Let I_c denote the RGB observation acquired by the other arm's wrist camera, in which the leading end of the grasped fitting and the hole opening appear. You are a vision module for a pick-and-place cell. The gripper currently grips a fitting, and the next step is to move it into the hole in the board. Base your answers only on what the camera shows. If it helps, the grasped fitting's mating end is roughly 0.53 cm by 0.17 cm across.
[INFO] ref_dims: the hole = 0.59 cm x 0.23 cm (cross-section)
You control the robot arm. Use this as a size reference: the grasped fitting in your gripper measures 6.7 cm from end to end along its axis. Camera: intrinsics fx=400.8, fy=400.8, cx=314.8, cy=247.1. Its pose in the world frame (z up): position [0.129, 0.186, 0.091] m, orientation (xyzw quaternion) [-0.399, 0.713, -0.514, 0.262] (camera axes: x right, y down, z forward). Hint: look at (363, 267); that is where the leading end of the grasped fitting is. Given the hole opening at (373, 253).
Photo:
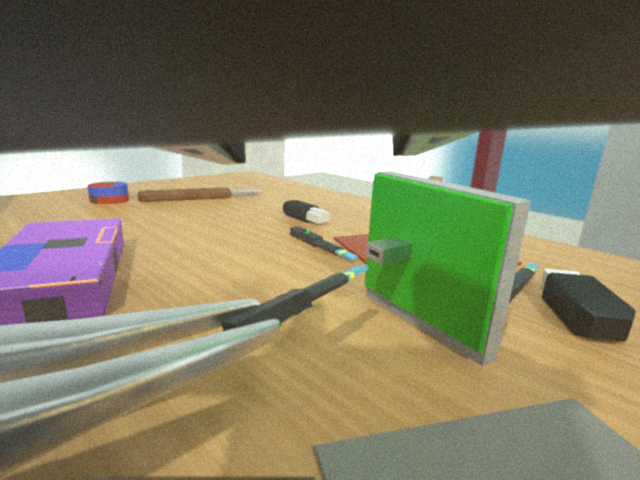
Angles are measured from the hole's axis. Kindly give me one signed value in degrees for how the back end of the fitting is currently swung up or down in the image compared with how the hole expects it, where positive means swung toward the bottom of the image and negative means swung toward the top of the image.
+7.9°
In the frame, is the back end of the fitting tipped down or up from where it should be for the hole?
down
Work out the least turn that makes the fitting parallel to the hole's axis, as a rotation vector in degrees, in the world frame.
[0, 0, -17]
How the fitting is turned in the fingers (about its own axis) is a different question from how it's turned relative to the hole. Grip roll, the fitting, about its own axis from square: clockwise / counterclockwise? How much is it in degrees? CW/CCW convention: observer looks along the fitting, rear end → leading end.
Can't tell exactly from this view: somewhere between 4.0 deg counterclockwise and 32.0 deg counterclockwise. A closer look or another angle would help.
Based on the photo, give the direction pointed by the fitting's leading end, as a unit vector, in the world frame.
[0.29, -0.96, 0.01]
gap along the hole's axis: 0.0070 m
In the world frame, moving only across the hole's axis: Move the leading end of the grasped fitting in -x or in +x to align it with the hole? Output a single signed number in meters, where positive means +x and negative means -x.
+0.0020
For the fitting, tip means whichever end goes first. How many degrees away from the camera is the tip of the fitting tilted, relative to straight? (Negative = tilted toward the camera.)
15.0°
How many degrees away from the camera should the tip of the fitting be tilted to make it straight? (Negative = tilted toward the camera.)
-15.0°
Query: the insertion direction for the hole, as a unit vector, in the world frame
[0.00, -1.00, 0.00]
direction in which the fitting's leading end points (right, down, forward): [0.64, -0.24, 0.73]
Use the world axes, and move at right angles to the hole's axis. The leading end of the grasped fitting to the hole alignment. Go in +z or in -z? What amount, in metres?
+z, 0.0041 m
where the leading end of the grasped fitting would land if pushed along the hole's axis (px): (376, 264)
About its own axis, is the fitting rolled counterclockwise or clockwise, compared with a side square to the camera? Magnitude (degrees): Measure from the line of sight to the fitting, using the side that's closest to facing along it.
Hard to tell from this view: probably between 22.0 deg clockwise and 7.0 deg counterclockwise. A closer look or another angle would help.
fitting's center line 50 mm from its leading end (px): (273, 311)
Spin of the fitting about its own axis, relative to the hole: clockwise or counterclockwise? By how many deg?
Hard to tell from this view: probably between 3.0 deg clockwise and 26.0 deg counterclockwise. A closer look or another angle would help.
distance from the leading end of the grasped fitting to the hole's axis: 0.0045 m
